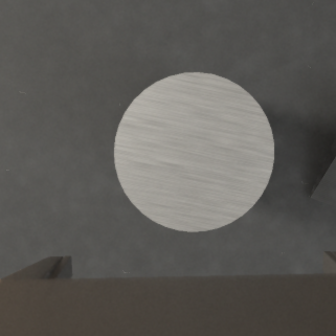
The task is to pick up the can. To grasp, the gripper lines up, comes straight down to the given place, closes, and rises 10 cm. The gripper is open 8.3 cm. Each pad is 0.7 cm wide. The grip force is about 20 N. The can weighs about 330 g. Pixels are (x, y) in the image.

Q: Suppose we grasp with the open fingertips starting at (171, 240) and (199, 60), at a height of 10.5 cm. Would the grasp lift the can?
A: Yes
